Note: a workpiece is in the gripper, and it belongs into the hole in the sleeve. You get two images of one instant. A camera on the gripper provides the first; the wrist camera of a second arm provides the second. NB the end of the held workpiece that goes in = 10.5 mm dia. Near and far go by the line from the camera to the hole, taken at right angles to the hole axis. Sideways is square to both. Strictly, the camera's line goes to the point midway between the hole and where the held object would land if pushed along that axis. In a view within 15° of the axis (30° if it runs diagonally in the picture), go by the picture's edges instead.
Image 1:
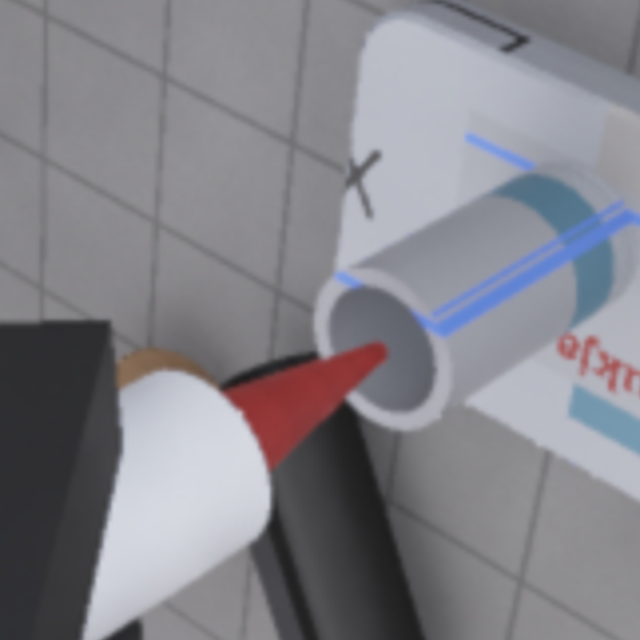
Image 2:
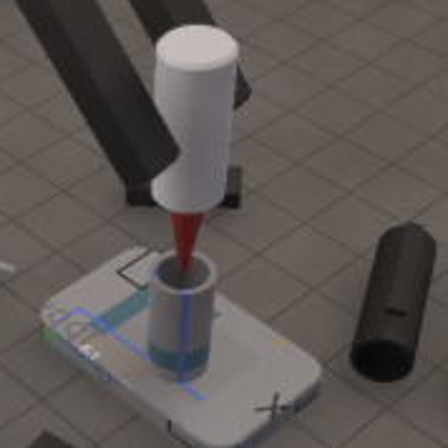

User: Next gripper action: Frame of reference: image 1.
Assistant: It's lined up and straight, so guide it straight in.

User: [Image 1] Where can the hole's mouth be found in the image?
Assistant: (381, 350)

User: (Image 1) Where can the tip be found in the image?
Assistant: (380, 350)

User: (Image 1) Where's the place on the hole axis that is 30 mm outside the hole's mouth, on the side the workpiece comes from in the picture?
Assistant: (171, 475)

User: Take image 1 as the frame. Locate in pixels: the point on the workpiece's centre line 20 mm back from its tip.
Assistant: (245, 431)

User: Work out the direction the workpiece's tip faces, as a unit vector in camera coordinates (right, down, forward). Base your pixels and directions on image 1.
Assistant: [0.61, -0.41, 0.68]

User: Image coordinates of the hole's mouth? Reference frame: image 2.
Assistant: (183, 271)

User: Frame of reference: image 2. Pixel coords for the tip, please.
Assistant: (183, 271)

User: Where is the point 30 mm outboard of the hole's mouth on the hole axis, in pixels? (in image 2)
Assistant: (188, 179)

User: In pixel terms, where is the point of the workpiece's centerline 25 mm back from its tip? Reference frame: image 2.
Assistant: (187, 195)

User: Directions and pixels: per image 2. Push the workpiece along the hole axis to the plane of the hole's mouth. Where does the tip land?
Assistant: (183, 271)

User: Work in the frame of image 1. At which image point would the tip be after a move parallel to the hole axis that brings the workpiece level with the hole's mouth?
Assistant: (381, 350)

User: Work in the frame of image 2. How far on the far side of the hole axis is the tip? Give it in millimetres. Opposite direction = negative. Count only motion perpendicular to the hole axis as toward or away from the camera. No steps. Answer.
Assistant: 0

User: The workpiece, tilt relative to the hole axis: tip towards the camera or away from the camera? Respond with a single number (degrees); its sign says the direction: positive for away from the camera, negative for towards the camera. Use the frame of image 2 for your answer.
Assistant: 0
